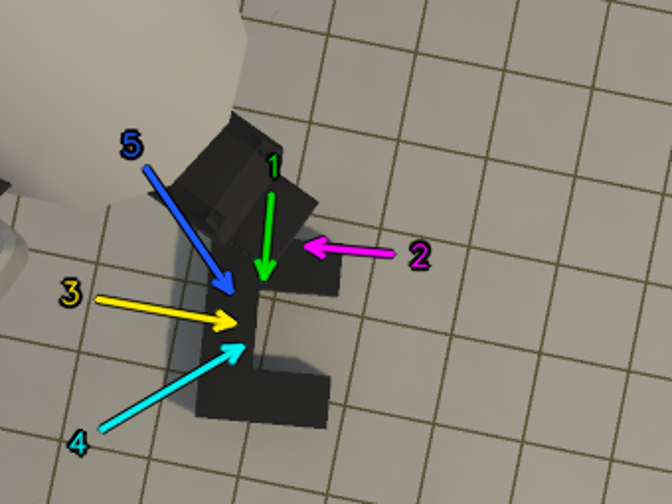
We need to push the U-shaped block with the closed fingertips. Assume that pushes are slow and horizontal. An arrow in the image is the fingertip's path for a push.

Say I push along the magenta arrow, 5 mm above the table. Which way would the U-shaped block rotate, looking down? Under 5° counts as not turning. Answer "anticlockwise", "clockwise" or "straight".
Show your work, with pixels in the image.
The push goes from [391, 254] to [307, 246].
In the image, it goes mostly left.
The center of mass is at [260, 329].
The push's line passes above the center of mass.
Pushing left, above the center of mass, turns it counterclockwise.
Answer: anticlockwise
